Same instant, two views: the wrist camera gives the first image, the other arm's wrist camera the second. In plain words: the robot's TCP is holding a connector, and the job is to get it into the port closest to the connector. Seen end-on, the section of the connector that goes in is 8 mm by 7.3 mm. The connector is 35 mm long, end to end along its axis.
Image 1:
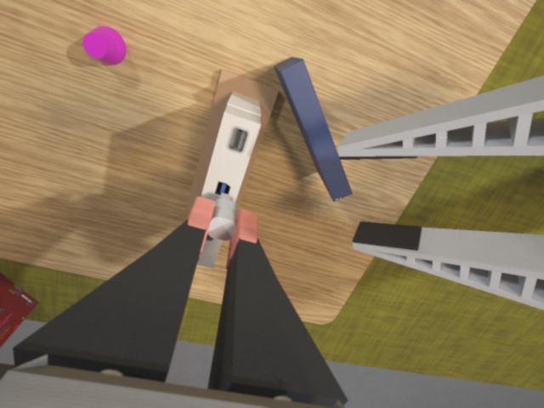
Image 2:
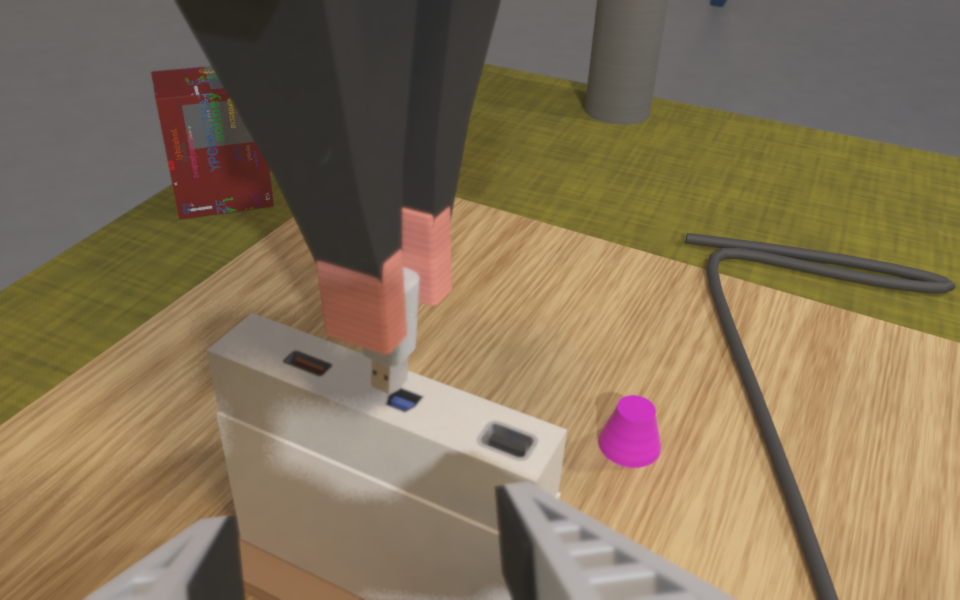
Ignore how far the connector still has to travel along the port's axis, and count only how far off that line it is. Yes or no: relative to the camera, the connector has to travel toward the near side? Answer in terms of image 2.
No

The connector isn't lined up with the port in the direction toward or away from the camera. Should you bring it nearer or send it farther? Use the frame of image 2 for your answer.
Farther

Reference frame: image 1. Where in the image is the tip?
(225, 200)

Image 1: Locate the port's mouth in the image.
(222, 189)

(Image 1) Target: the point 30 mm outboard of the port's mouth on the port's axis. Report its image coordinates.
(217, 214)

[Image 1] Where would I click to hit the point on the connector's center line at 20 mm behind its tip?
(223, 215)

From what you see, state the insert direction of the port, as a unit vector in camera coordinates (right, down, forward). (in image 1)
[-0.07, -0.46, 0.89]

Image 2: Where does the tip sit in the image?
(387, 382)

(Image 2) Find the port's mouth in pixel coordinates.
(402, 400)

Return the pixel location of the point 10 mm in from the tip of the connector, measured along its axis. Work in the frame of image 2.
(388, 355)

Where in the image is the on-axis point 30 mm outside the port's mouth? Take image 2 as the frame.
(401, 312)

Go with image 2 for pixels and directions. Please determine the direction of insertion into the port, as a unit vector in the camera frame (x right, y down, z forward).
[-0.04, 0.81, 0.59]

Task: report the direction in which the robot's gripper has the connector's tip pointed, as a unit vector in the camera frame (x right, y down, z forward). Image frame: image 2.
[-0.09, 0.78, 0.62]

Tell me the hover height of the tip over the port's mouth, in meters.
0.007

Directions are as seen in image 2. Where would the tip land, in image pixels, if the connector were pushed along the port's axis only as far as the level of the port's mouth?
(388, 403)

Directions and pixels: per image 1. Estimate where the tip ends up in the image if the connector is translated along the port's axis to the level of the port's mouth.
(226, 194)

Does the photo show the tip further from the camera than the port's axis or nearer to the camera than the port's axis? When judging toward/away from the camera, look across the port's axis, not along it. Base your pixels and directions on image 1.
further
